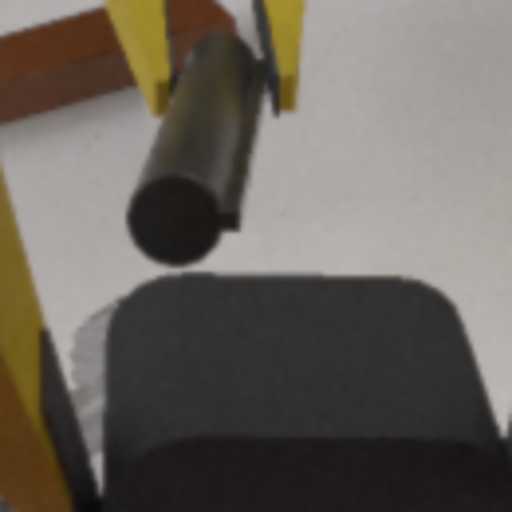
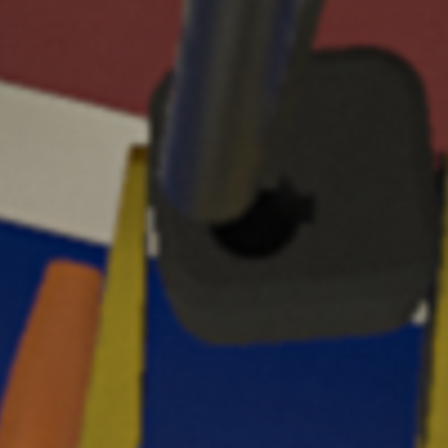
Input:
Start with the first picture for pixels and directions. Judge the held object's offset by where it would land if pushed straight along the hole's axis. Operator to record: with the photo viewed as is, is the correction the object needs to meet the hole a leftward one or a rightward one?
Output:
Rightward

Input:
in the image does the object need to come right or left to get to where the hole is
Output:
right

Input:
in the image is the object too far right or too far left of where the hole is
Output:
too far left

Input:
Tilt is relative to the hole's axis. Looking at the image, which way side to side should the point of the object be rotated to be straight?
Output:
Right

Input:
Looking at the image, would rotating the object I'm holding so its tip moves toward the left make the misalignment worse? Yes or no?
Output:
Yes

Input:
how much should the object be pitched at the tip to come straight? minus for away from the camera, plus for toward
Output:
-10°

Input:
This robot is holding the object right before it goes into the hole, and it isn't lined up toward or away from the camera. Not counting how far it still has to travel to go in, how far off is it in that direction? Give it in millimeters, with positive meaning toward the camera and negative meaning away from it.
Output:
+1.8 mm

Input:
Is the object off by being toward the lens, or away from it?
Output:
Toward the lens, 1.8 mm.

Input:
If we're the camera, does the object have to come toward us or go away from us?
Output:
away from us
